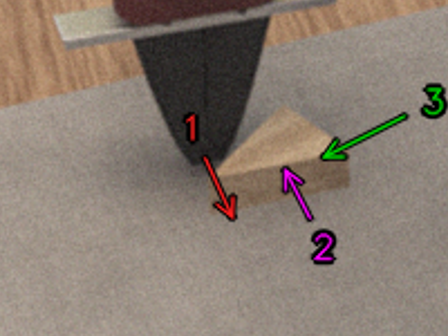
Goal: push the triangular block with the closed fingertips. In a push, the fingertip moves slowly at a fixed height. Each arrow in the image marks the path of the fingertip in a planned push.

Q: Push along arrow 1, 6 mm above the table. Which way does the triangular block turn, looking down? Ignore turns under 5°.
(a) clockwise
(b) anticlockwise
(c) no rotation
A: b
